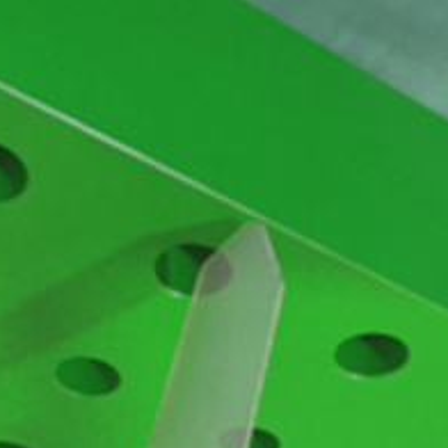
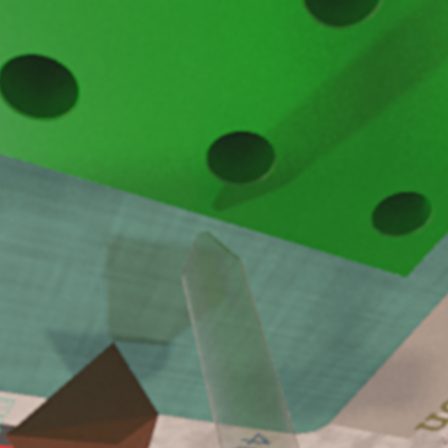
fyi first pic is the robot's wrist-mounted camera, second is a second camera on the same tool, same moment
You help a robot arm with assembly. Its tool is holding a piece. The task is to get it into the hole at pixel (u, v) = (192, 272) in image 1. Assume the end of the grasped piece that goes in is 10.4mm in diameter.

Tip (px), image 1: [255, 229]
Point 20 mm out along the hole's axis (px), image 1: [183, 384]
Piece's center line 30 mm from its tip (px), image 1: [205, 418]
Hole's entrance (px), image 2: [241, 159]
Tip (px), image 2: [203, 236]
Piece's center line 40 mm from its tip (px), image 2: [255, 430]
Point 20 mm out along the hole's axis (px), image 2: [248, 246]
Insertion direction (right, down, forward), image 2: [-0.11, -0.73, 0.67]
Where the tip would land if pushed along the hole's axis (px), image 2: [203, 220]
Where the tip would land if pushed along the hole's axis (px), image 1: [255, 208]
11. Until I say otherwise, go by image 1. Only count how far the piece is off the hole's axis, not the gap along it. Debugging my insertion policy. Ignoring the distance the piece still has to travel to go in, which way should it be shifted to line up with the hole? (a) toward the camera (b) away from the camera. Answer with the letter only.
b
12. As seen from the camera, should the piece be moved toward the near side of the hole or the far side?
far
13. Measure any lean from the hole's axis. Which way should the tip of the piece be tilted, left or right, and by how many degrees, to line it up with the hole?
Left, 9 degrees
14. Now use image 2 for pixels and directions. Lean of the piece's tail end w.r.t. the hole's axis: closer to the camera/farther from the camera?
Closer
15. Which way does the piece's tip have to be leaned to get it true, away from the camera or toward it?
Toward
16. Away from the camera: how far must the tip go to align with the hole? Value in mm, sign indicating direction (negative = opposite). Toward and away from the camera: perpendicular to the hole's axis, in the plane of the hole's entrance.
-13.9
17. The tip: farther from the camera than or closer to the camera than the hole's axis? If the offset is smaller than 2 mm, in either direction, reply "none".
Farther
